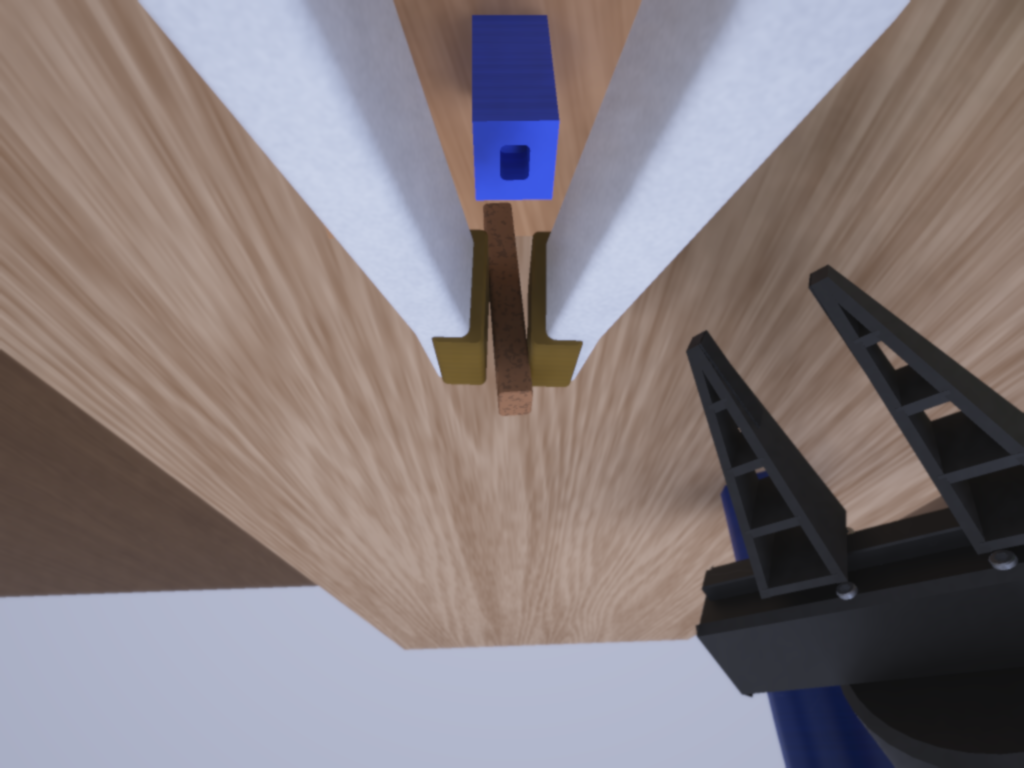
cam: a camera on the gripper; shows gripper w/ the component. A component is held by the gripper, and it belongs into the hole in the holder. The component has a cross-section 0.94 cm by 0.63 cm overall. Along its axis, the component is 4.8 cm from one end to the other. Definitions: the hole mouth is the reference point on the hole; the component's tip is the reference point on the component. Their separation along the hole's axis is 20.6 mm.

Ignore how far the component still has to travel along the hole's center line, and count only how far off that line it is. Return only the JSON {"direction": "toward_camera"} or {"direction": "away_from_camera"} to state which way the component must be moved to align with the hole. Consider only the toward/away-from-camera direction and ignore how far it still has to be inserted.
{"direction": "away_from_camera"}
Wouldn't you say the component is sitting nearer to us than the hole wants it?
Yes
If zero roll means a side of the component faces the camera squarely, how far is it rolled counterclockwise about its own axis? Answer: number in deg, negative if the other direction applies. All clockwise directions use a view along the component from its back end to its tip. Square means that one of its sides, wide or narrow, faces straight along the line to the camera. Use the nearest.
-4
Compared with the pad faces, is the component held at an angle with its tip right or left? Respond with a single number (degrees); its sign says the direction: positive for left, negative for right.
+6
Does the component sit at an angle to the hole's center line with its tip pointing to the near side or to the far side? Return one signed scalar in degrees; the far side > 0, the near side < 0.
-1
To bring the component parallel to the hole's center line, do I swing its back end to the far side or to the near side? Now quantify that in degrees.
1° to the near side
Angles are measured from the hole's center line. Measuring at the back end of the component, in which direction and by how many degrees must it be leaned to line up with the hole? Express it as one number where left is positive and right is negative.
+3°
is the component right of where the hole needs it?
no
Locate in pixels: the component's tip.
(497,218)
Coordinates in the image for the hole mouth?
(514,163)
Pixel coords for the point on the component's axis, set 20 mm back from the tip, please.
(504,288)
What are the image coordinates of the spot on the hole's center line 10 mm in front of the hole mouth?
(516,191)
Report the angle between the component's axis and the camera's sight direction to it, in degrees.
45
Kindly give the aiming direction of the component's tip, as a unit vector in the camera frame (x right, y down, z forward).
[-0.08, -0.87, 0.48]
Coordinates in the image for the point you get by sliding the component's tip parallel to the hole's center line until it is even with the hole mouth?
(495,157)
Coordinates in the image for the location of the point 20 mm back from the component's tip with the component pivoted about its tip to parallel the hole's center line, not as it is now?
(499,286)
